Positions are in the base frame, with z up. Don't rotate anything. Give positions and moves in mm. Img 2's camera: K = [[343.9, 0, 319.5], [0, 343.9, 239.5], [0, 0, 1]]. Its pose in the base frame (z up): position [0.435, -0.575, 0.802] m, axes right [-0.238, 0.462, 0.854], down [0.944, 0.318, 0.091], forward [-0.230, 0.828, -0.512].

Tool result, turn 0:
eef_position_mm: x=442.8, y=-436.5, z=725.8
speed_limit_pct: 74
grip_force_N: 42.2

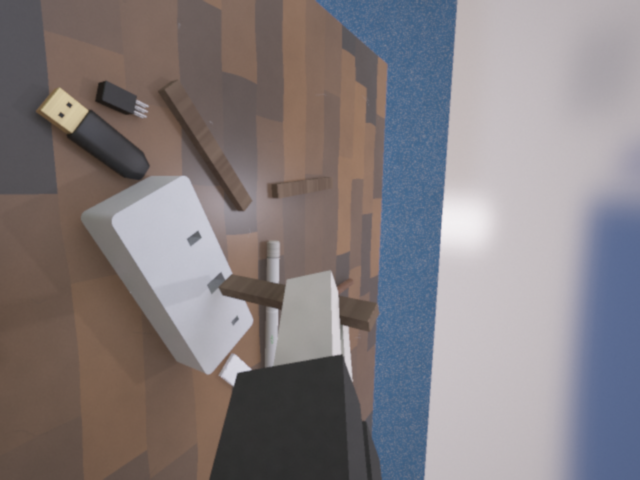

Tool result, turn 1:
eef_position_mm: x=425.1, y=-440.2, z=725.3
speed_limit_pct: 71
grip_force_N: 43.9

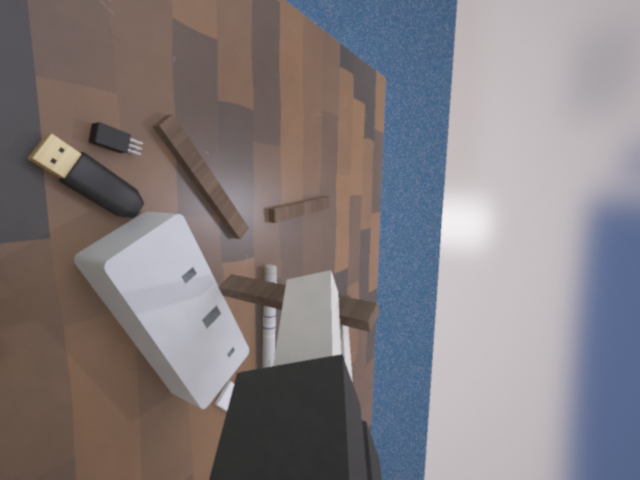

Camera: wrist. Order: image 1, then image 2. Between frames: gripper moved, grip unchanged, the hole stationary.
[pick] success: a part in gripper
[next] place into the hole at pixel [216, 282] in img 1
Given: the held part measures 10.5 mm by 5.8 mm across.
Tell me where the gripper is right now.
x=425.1, y=-440.2, z=725.3
